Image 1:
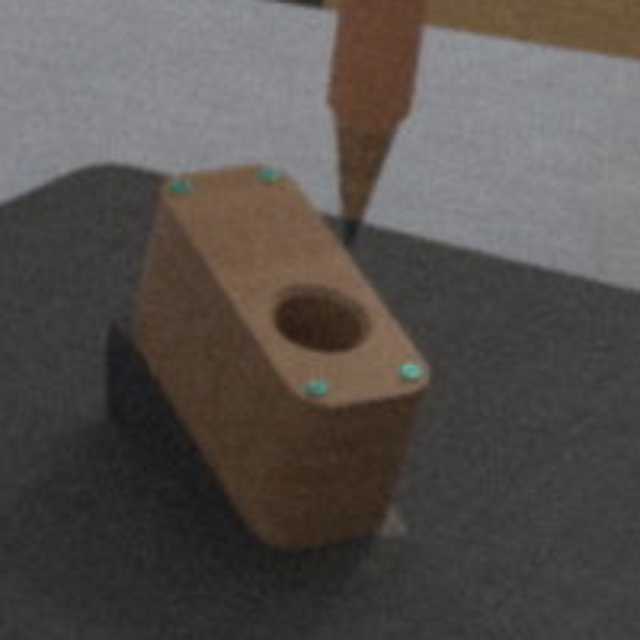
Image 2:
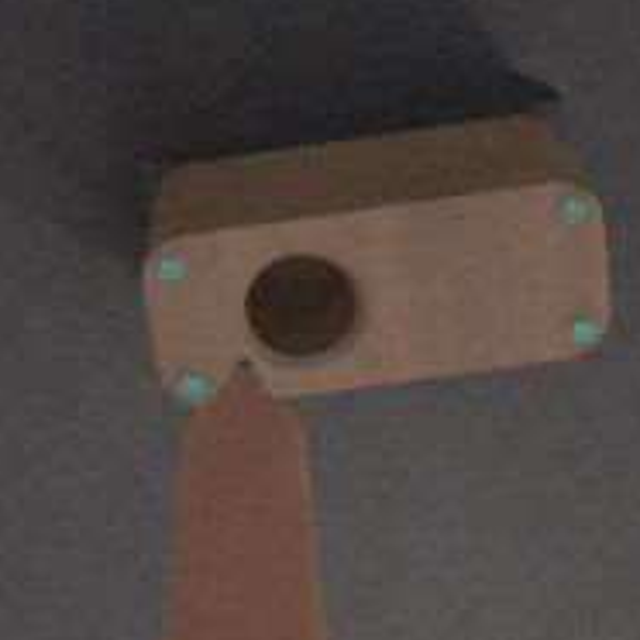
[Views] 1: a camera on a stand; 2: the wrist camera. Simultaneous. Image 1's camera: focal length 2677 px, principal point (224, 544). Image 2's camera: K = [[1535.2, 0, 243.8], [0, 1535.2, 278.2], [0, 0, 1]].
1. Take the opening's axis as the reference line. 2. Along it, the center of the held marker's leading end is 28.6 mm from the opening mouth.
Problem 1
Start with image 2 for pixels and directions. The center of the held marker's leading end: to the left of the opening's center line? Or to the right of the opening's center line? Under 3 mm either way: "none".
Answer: left
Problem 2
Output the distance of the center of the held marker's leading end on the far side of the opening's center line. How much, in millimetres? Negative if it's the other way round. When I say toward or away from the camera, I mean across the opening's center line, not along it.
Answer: -3.4
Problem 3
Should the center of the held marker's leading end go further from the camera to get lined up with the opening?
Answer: yes
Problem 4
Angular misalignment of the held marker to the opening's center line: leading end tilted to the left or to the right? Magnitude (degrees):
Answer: 0.4° left
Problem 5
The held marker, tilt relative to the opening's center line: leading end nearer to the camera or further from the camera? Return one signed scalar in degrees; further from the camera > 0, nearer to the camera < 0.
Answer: 5.7
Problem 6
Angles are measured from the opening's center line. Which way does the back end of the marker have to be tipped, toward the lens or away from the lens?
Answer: Away from the lens
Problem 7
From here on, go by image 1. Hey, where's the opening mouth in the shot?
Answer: (319, 318)
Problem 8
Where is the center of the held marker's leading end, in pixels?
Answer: (348, 245)
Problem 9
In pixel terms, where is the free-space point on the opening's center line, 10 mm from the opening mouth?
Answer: (328, 283)
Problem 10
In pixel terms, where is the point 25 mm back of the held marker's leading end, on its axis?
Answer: (362, 149)
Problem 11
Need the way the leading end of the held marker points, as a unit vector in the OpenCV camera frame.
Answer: [-0.08, 0.70, 0.71]
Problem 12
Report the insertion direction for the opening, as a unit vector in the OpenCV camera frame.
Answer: [-0.18, 0.71, 0.68]
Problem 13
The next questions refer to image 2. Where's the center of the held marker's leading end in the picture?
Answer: (244, 361)
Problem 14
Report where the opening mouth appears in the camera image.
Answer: (301, 310)
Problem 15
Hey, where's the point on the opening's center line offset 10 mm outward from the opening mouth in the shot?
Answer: (302, 332)
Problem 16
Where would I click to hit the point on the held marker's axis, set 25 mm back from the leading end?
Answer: (244, 418)
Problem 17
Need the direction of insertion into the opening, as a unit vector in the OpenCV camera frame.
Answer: [0.00, -0.37, 0.93]
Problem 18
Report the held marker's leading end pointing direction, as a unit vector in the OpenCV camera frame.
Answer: [0.00, -0.28, 0.96]
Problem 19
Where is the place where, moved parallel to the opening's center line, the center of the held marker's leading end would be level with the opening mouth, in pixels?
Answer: (244, 294)
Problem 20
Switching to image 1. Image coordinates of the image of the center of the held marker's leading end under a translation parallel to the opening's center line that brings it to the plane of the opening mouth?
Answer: (320, 348)
